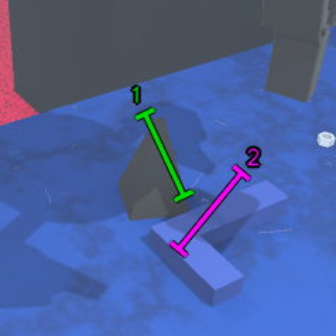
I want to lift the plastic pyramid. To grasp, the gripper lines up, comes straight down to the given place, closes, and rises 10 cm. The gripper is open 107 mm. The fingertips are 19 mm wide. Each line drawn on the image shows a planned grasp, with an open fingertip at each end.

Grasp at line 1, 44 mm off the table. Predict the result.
It's held firmly, and lifts cleanly.
